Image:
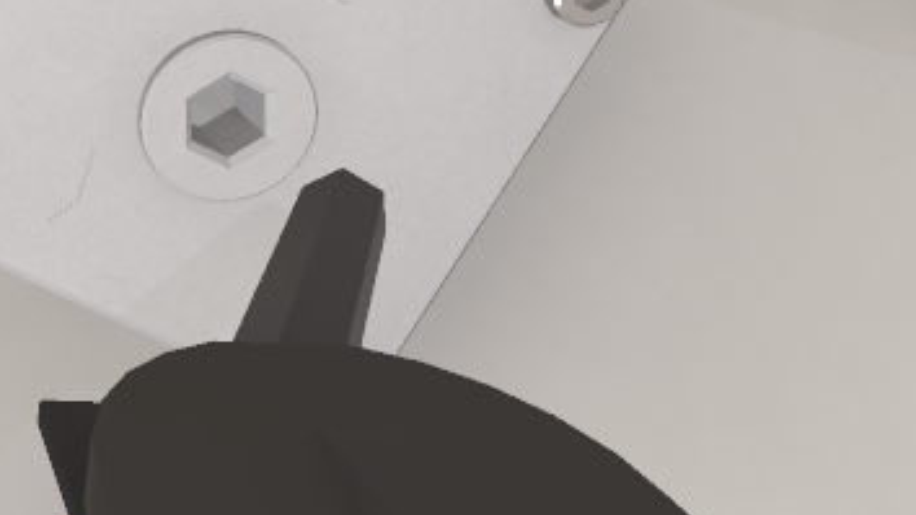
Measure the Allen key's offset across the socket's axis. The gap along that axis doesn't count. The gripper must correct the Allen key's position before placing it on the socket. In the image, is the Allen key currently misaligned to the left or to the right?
To the right

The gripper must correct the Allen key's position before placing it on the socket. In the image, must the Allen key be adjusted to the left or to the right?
To the left

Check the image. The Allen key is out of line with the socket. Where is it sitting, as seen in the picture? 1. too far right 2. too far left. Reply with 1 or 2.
1

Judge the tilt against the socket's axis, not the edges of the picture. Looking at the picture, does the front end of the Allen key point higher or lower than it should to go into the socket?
lower

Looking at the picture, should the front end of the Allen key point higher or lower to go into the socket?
higher

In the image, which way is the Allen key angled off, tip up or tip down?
Tip down

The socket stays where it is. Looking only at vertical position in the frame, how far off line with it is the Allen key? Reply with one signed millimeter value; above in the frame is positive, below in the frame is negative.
-4 mm

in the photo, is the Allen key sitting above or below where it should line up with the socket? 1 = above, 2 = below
2

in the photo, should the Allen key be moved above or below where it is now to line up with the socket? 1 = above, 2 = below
1

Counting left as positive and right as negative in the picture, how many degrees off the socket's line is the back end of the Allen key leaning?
28°
